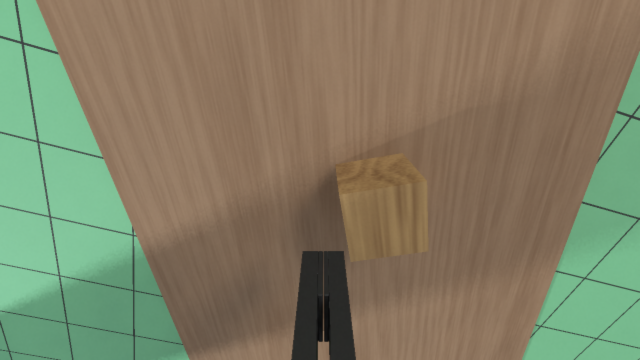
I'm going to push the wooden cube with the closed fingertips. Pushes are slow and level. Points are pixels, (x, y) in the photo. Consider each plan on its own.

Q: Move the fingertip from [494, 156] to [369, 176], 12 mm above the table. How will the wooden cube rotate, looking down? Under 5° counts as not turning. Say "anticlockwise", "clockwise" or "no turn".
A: anticlockwise

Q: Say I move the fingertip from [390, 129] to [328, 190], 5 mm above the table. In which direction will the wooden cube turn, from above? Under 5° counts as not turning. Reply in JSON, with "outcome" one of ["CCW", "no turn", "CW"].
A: {"outcome": "CCW"}

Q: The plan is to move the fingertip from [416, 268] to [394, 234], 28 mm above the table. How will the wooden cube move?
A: It slides along with almost no turn.
